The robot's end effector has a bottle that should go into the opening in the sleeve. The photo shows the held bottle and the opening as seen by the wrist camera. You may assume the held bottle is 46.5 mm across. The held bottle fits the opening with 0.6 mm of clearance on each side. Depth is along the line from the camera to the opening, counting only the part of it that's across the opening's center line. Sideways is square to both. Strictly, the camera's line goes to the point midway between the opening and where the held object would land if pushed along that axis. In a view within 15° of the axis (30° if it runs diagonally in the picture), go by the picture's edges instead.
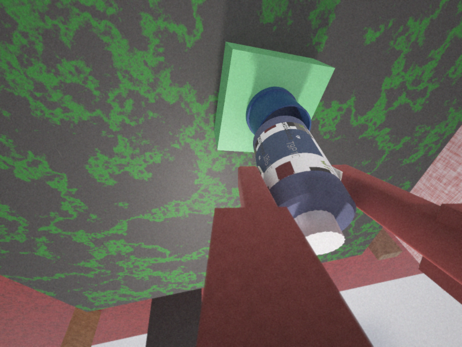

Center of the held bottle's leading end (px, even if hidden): (279, 140)
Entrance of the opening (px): (284, 132)
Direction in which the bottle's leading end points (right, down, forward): [-0.02, -0.67, 0.74]
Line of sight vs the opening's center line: 37 deg
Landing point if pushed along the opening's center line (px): (274, 132)
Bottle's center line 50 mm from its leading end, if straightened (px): (305, 179)

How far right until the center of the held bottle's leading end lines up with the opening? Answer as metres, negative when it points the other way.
0.007

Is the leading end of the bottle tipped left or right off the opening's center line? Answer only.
Right

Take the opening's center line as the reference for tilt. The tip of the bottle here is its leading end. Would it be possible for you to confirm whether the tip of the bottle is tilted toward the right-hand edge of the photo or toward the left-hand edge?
It is tilted toward the right-hand edge.
